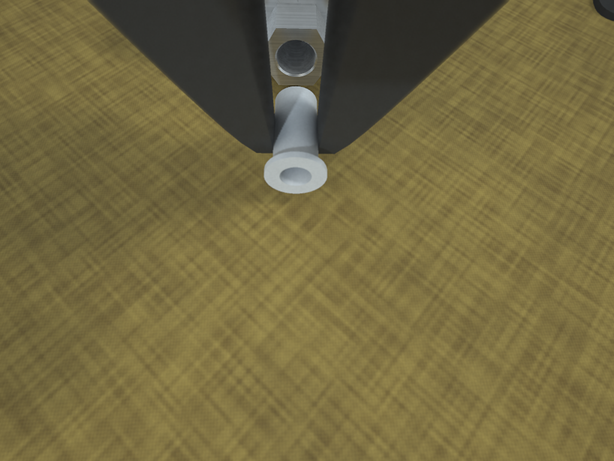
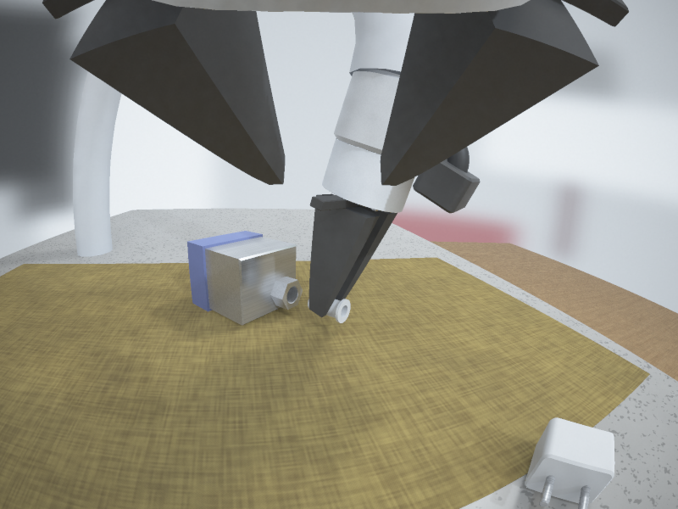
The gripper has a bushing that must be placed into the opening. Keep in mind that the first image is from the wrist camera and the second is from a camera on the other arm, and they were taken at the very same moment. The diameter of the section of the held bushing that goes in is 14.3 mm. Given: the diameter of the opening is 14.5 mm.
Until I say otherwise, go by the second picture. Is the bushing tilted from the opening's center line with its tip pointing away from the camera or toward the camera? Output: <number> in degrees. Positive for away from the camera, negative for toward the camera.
0

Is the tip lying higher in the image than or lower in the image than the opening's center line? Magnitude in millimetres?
0.0 mm
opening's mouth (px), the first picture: (296,59)
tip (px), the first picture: (296,103)
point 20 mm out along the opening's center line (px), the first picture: (295,99)
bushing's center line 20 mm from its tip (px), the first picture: (295,149)
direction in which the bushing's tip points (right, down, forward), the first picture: [-0.01, -0.90, 0.44]
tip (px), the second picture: (312,301)
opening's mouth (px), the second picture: (292,294)
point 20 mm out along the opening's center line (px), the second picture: (311,300)
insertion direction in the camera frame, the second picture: [-0.85, -0.17, 0.50]
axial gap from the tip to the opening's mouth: 21.8 mm
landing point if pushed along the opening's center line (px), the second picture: (292,294)
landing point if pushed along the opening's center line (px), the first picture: (296,59)
